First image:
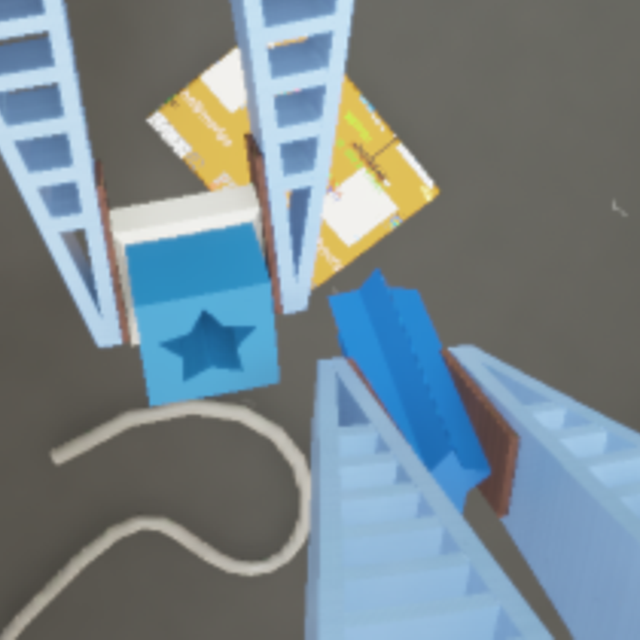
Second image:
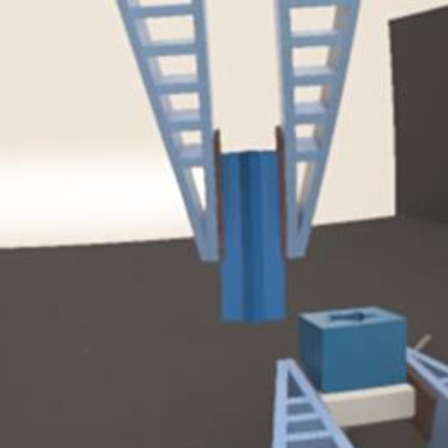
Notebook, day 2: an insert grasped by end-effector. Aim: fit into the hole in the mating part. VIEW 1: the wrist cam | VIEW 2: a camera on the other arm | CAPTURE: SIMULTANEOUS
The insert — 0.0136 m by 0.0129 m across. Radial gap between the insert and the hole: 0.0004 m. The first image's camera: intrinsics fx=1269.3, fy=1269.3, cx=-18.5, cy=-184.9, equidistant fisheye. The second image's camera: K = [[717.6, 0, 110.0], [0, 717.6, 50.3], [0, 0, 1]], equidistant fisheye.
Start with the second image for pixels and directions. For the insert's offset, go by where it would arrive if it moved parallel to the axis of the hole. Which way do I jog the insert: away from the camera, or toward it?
away

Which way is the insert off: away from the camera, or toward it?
toward

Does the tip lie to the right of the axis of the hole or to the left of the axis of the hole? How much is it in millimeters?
22.1 mm left

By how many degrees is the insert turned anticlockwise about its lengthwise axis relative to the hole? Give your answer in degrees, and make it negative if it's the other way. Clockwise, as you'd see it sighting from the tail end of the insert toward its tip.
-11

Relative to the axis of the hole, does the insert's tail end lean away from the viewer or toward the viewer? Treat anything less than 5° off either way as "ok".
ok
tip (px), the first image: [370, 305]
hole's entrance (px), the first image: [209, 346]
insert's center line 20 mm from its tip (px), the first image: [405, 397]
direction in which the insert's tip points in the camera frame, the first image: [0.01, -0.30, 0.95]
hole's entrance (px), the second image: [350, 317]
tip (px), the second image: [253, 318]
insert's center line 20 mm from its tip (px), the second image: [251, 229]
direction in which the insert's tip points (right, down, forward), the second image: [0.02, 0.98, -0.21]
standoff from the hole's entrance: 2.4 mm
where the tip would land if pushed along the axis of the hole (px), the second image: [253, 328]
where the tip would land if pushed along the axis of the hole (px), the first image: [366, 295]
